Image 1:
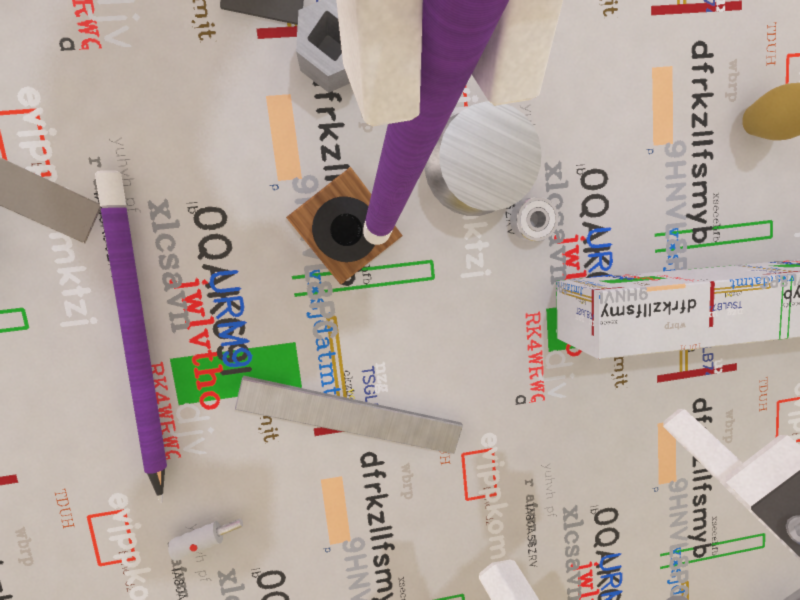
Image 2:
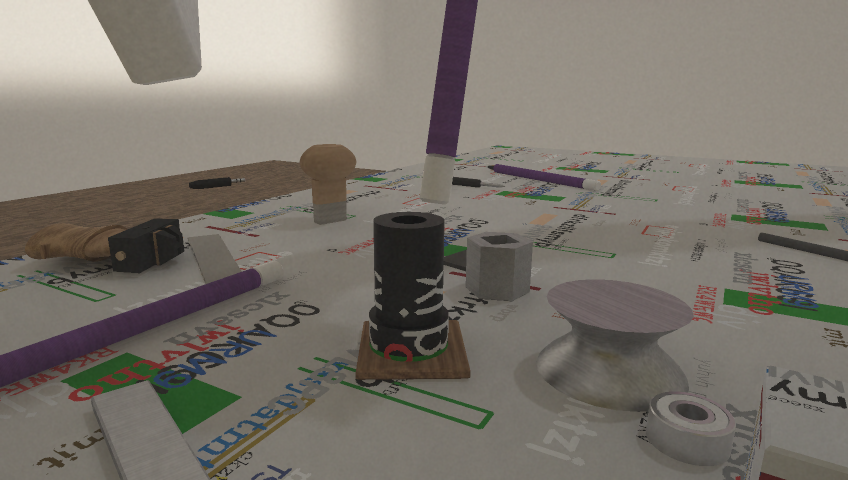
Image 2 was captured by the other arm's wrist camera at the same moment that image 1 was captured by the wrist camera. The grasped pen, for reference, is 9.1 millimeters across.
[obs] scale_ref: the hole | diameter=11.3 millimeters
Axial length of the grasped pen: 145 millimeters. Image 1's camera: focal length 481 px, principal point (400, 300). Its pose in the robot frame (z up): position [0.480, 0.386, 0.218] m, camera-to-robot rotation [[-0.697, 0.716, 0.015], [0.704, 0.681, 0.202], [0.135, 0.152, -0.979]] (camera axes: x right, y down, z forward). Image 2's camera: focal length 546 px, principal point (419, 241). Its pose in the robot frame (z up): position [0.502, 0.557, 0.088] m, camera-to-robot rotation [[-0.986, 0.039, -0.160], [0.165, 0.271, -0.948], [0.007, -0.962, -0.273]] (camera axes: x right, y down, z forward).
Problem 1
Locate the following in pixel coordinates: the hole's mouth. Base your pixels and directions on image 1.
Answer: (346, 229)
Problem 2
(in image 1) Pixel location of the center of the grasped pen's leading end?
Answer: (376, 231)
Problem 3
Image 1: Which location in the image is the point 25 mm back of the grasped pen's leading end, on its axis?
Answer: (383, 212)
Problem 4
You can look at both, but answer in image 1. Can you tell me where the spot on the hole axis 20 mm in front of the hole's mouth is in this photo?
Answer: (348, 230)
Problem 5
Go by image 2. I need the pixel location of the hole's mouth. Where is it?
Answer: (409, 219)
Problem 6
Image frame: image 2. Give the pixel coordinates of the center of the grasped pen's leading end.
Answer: (434, 203)
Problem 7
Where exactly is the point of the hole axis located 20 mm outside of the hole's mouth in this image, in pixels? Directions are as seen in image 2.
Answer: (409, 156)
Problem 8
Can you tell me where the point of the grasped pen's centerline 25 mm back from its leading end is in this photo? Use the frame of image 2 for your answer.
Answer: (445, 120)
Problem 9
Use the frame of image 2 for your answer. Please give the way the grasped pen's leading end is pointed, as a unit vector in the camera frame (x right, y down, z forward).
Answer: [-0.14, 0.99, 0.09]
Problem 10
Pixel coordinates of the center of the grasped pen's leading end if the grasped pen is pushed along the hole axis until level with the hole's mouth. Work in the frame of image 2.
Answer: (433, 224)
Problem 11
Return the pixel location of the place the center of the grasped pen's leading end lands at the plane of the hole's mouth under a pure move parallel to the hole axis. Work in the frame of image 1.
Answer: (374, 231)
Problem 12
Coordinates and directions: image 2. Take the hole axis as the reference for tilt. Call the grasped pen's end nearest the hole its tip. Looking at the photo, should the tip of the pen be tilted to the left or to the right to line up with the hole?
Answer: To the right.
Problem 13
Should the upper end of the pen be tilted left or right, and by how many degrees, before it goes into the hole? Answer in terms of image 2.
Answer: Left, 7 degrees
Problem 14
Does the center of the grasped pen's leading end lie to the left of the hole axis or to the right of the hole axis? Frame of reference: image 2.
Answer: right
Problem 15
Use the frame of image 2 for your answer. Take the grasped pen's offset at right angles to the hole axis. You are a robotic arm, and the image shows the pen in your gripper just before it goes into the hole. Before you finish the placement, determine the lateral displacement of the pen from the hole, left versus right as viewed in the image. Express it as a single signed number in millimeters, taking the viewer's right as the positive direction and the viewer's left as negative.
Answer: +7.7 mm
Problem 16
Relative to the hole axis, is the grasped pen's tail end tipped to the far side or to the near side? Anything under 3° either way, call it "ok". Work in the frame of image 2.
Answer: far side
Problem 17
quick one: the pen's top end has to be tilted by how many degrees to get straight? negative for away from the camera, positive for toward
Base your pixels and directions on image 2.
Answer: +11°
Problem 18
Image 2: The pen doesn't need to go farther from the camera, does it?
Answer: Yes, it does.
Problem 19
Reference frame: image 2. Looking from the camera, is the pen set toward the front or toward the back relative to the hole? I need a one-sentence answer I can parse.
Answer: It is set toward the front.
